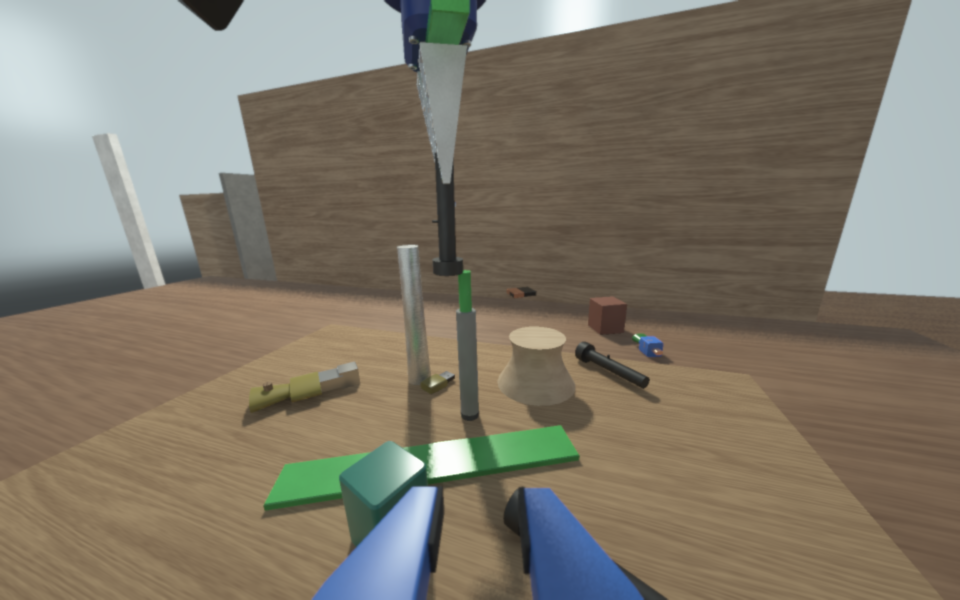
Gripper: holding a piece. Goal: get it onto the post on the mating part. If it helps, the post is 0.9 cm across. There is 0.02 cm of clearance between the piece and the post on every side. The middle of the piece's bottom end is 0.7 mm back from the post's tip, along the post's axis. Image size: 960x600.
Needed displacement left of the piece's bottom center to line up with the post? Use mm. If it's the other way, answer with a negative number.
-11

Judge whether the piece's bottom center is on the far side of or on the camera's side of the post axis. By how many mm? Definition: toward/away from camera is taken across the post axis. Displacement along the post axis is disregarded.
Hard to tell from this view: somewhere between 10 mm to the camera's side and 4 mm to the far side. A closer look or another angle would help.

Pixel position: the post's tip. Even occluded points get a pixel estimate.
[464, 271]

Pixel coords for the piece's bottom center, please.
[448, 272]

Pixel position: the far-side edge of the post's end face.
[464, 270]

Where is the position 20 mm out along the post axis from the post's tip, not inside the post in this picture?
[463, 242]

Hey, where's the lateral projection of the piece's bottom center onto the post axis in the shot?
[464, 270]

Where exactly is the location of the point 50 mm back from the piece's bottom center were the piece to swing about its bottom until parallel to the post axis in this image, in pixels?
[444, 195]

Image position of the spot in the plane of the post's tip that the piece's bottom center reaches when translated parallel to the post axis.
[448, 273]
